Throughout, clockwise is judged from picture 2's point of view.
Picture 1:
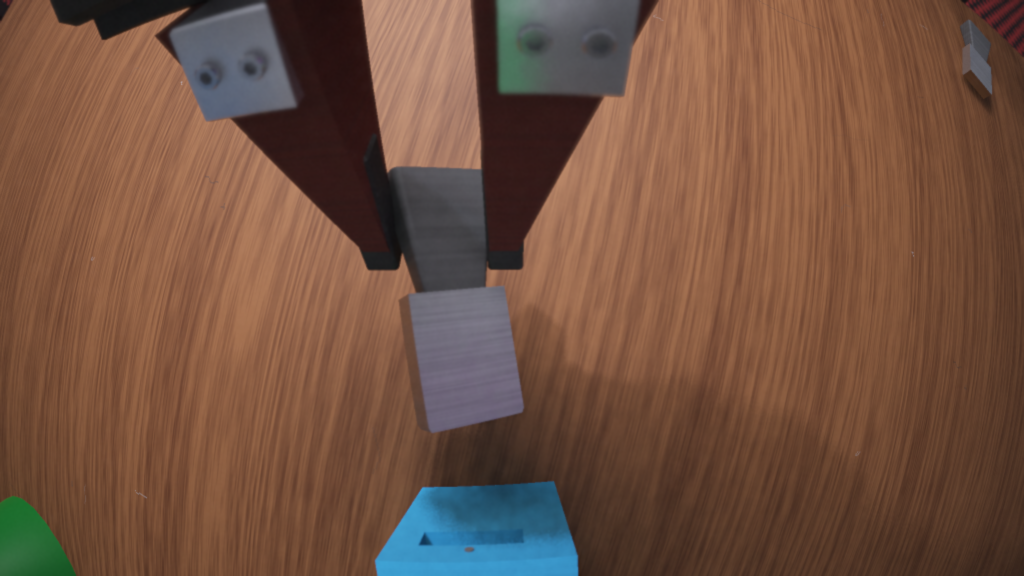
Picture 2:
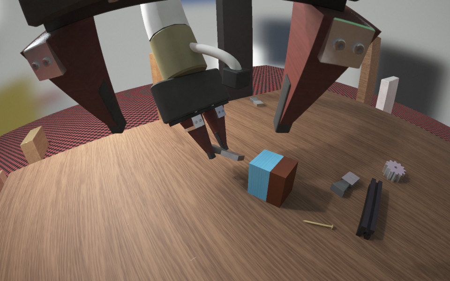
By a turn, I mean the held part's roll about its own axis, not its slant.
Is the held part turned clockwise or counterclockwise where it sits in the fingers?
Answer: Clockwise
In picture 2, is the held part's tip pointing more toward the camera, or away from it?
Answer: Toward
